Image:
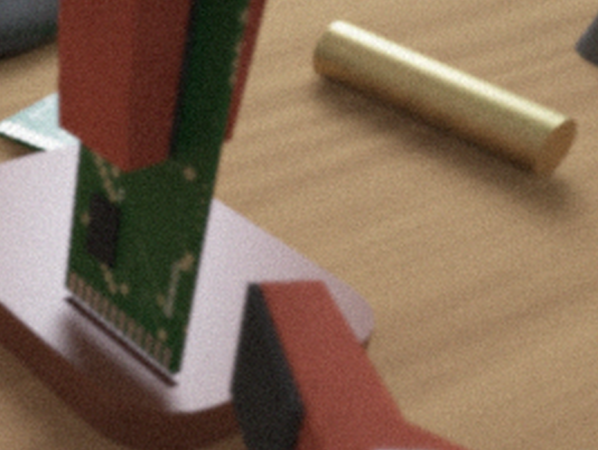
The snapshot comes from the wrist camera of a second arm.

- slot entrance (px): [118, 339]
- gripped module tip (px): [119, 329]
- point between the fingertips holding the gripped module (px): [143, 132]
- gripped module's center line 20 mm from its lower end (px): [136, 211]
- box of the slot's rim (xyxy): [61, 295, 180, 389]
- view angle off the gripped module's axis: 55°
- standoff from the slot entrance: 1.9 mm
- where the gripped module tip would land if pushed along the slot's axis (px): [117, 339]
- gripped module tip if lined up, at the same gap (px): [119, 329]
